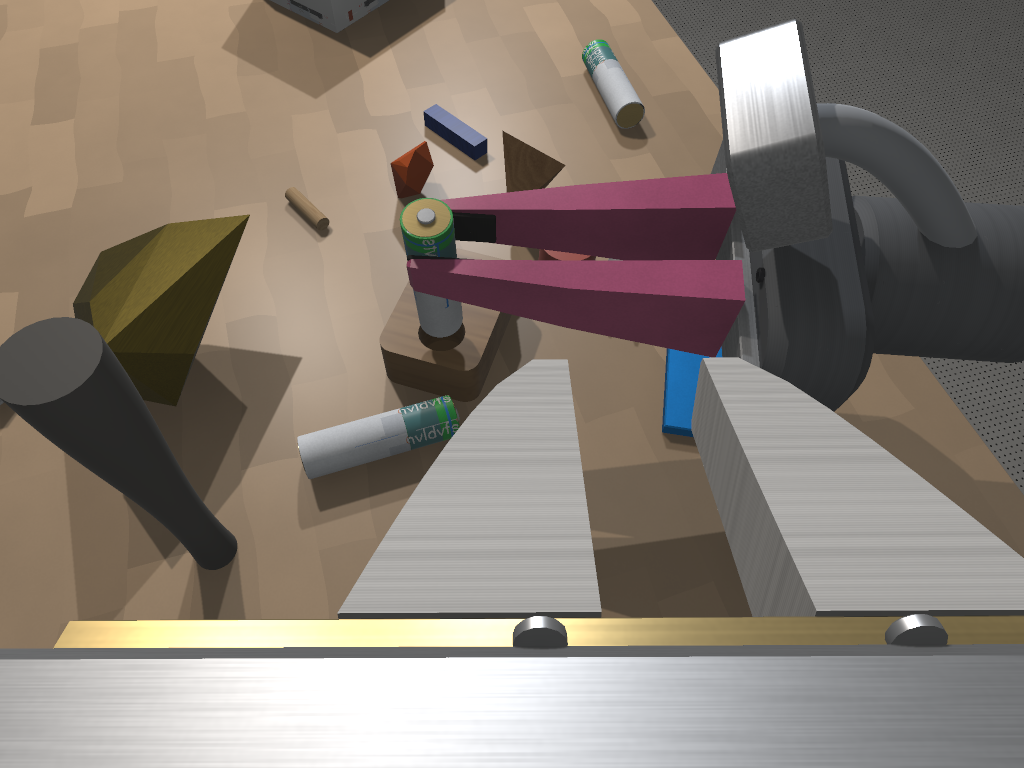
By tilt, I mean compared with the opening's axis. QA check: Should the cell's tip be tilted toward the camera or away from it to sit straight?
The tip should be tilted 6° toward the camera.

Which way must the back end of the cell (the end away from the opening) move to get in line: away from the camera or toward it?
Away from the camera

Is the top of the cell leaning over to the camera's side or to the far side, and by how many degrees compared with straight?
To the camera's side, 6 degrees.

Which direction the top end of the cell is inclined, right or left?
It is inclined to the left.

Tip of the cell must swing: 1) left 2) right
1

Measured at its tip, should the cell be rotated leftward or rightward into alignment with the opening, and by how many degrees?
Leftward, 2°

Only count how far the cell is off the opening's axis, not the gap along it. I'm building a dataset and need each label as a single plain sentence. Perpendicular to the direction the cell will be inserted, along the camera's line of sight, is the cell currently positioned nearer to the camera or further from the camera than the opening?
It is positioned nearer to the camera.
